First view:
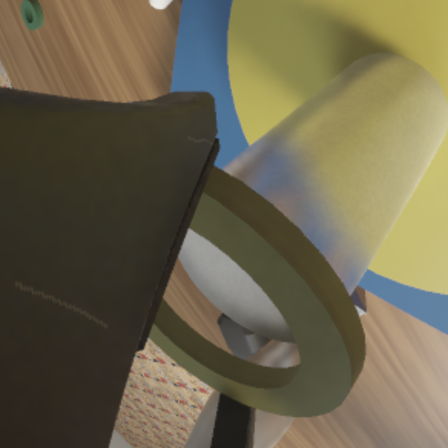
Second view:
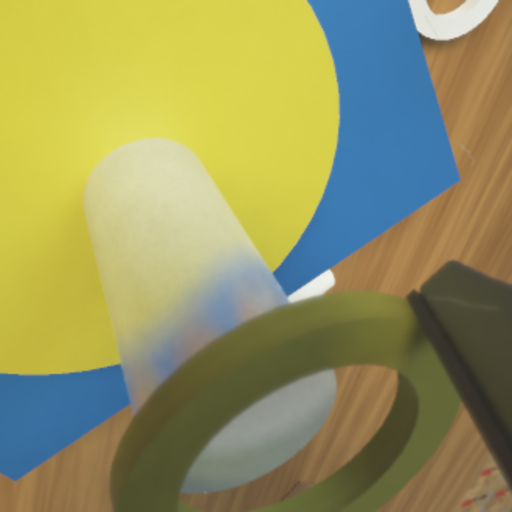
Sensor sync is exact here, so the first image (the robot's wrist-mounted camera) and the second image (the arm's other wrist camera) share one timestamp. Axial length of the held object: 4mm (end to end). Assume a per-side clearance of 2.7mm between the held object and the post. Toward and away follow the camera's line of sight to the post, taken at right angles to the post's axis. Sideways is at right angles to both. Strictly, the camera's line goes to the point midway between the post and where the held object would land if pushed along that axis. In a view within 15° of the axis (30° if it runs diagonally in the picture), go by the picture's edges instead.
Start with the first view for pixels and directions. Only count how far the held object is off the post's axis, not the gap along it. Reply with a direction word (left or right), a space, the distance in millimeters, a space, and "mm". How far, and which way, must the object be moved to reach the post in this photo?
right 1.6 mm
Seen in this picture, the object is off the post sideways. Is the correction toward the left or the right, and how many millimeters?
Toward the right, 1.6 mm
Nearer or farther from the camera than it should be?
farther
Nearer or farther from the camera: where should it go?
nearer
